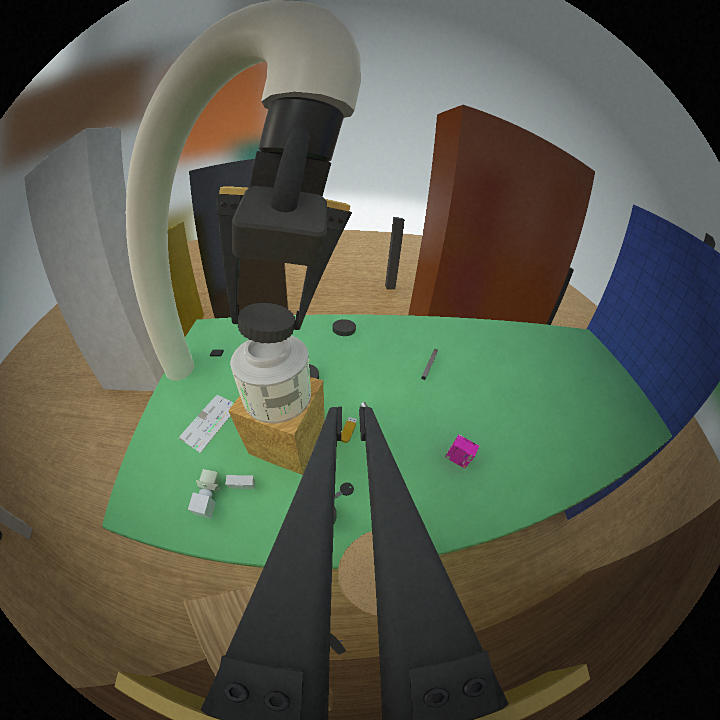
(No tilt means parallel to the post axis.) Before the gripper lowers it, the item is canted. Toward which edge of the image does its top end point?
Right

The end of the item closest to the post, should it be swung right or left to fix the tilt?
It should be swung right.

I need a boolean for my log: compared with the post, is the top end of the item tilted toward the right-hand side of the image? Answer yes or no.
yes

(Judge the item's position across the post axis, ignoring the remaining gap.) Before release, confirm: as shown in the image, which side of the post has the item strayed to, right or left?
Right

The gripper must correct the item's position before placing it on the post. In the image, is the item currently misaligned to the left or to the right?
To the right

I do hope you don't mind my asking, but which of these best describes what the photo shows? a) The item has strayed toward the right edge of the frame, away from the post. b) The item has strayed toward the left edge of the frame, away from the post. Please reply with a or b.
a

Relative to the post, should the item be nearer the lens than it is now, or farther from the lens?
Farther

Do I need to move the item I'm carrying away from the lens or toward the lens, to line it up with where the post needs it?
I need to move it away from the lens.

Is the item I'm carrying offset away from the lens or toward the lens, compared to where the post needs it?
It's offset toward the lens.
